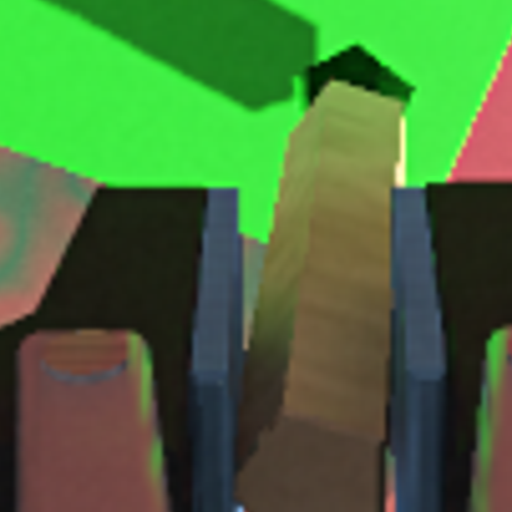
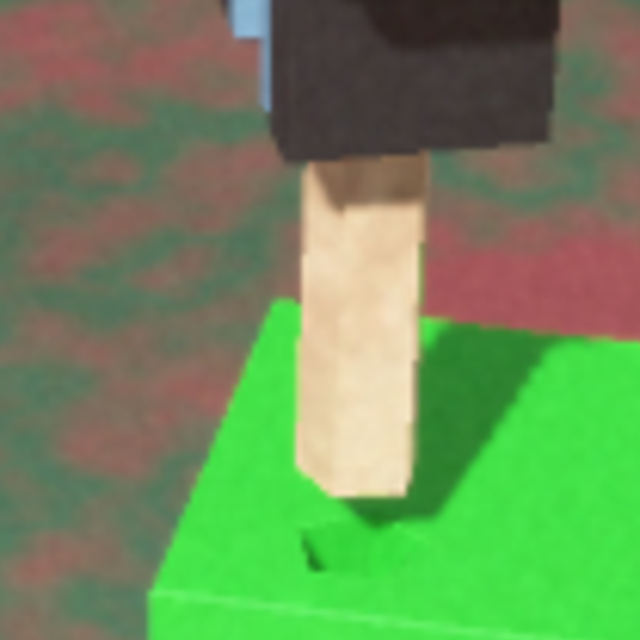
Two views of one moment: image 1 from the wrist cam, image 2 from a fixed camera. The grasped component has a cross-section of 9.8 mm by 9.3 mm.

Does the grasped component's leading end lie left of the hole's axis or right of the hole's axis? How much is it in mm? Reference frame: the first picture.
Left, 0.1 mm
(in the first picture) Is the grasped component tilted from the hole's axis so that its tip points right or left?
Right
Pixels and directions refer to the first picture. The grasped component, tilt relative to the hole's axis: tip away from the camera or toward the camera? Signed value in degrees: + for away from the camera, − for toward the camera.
2
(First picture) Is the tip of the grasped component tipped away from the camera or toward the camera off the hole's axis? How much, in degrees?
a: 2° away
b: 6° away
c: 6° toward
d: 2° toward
a
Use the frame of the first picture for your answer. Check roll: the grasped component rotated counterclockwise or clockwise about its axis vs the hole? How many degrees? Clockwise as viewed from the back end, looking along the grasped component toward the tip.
Counterclockwise, 23°
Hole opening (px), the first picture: x=350, y=102
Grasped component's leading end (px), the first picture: x=351, y=134
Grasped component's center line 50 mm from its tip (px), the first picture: x=314, y=461
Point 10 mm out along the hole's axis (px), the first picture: x=353, y=152
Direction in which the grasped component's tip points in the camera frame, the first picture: [0.06, -0.24, 0.97]
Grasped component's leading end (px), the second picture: x=359, y=474
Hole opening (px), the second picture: x=358, y=544
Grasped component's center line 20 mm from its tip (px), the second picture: x=369, y=236
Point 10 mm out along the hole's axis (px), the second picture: x=361, y=433
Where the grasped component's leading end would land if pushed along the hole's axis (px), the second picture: x=357, y=544
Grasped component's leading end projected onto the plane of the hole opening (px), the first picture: x=349, y=103
